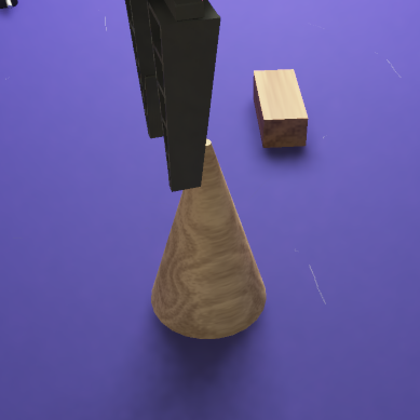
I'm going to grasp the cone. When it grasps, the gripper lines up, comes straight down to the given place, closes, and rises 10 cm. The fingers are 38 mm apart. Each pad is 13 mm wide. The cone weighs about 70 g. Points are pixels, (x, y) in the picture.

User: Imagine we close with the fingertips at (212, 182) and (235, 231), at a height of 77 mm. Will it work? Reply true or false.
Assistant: false
